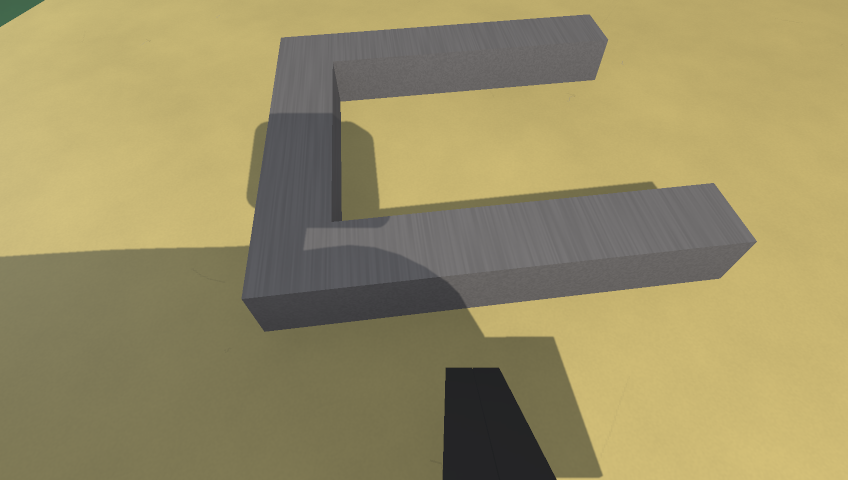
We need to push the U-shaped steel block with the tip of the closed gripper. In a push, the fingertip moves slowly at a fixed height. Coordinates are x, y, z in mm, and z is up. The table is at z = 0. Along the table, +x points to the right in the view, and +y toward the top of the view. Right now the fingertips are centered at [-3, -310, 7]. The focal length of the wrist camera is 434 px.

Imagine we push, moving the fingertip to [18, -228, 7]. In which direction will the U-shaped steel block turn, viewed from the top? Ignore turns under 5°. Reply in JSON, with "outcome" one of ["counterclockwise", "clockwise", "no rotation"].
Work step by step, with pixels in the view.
The push goes from [471, 388] to [513, 159].
In the view, it goes mostly up.
The center of mass is at [426, 140]. Projected to the push's height, it's at [426, 146].
The push's line passes right of the center of mass.
Pushing up, right of the center of mass, turns it counterclockwise.
Answer: {"outcome": "counterclockwise"}

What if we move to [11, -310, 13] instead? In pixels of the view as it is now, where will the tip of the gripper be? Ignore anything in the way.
[531, 379]

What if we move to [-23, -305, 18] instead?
[386, 354]
